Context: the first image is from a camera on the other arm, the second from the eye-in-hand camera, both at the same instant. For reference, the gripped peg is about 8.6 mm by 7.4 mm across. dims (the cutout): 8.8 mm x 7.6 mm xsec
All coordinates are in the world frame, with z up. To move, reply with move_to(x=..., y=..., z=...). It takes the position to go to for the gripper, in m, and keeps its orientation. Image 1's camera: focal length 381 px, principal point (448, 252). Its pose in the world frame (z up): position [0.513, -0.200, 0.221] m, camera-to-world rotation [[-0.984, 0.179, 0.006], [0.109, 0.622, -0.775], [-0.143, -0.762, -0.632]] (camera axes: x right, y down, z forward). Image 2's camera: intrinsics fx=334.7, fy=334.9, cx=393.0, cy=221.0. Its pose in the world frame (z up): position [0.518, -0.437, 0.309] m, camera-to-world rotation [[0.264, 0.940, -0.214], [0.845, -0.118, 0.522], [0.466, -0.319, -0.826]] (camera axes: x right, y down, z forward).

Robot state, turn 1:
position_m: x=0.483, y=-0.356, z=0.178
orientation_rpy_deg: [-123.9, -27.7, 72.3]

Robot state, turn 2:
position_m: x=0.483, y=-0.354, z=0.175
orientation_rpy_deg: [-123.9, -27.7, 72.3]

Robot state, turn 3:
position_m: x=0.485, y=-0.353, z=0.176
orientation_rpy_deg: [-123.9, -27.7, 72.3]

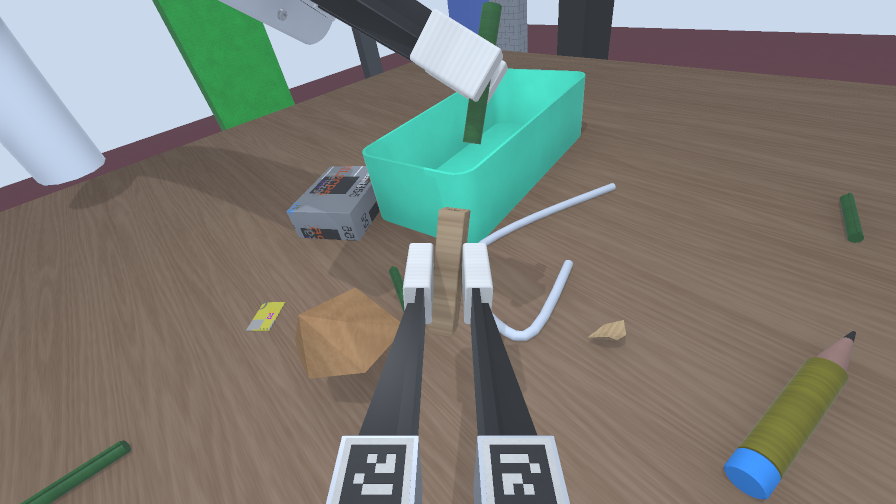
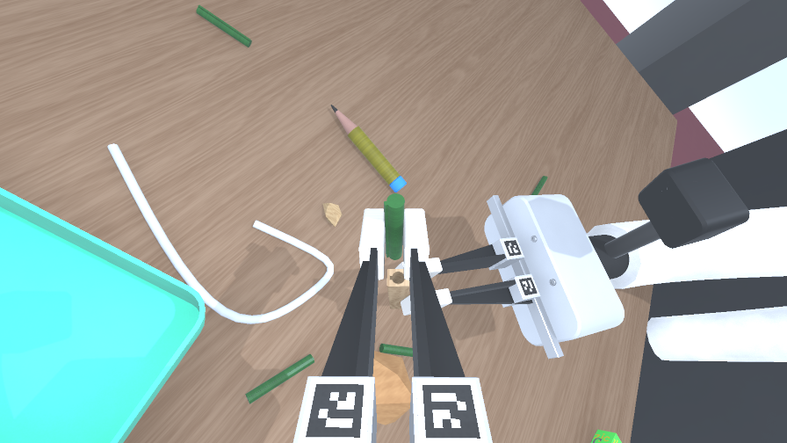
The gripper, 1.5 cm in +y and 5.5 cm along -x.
move_to(x=0.430, y=-0.338, z=0.176)
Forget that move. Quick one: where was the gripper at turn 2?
x=0.483, y=-0.354, z=0.175
